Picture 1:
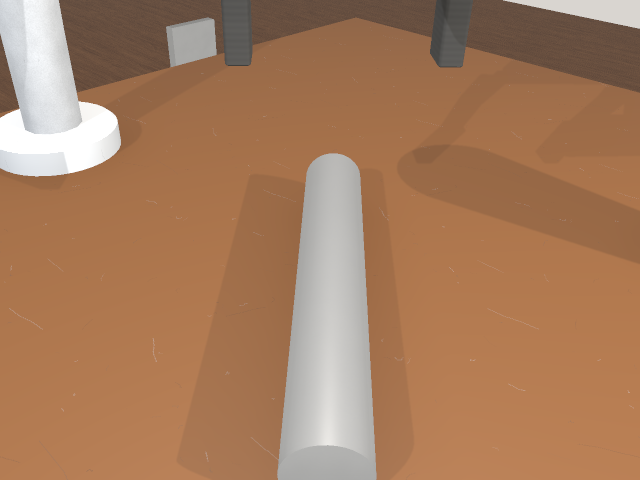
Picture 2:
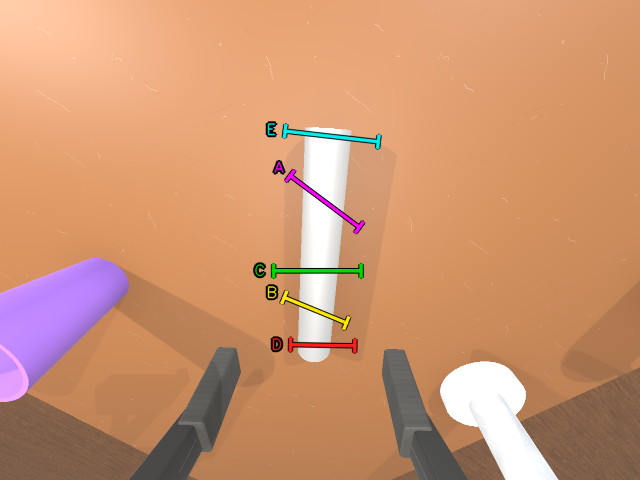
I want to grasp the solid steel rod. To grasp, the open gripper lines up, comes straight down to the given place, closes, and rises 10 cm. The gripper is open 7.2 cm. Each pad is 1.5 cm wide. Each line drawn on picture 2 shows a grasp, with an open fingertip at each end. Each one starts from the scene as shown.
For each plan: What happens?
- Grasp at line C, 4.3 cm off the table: The fingers miss it, and close on air.
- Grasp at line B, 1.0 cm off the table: It swings in the fingers, since they grip too far from its center of mass.
